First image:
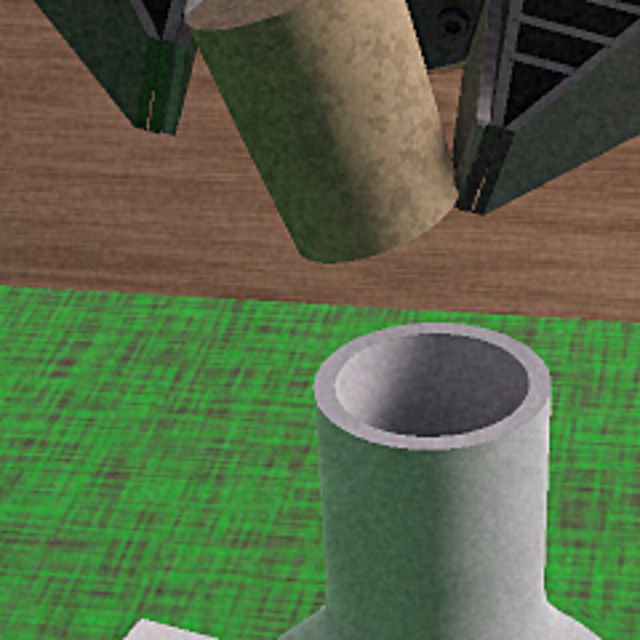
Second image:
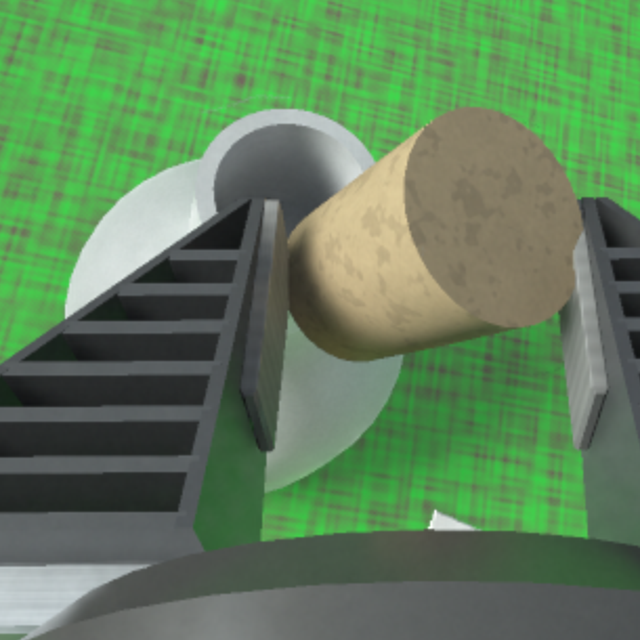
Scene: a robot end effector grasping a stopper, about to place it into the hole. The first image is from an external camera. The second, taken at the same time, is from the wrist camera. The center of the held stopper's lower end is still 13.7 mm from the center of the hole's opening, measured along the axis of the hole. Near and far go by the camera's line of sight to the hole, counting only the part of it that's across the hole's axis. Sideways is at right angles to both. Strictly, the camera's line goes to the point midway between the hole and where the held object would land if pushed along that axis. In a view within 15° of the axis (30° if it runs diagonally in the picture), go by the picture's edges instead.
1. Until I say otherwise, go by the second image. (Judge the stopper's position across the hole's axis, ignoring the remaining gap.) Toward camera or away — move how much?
13.6 mm away from the camera.

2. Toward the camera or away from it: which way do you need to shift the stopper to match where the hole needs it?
Away

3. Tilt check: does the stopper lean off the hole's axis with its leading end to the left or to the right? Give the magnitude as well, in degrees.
Left, 17°

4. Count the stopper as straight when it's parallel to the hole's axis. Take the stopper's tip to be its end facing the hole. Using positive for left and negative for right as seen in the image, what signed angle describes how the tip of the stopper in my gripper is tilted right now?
17°

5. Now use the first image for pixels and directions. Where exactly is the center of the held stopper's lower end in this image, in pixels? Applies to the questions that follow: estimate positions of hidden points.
[377, 215]

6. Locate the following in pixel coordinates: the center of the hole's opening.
[432, 383]

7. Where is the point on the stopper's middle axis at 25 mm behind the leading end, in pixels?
[306, 32]

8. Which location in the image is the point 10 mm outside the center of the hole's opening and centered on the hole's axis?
[431, 312]

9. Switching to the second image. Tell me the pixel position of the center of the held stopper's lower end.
[354, 282]

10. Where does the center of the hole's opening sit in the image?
[293, 193]

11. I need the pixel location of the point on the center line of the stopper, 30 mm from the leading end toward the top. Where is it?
[489, 219]

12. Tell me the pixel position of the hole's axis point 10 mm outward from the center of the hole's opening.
[303, 167]

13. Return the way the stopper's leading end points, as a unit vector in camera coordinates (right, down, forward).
[-0.57, 0.28, 0.77]

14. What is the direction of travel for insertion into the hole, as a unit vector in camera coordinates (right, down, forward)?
[-0.29, 0.34, 0.89]

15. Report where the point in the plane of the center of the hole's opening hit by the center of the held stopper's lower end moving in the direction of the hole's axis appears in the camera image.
[334, 308]

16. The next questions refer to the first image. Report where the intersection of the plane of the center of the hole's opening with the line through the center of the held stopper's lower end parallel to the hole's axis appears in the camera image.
[380, 310]

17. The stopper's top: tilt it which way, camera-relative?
Toward the camera.

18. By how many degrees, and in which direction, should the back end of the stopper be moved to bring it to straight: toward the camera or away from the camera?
2°, toward the camera
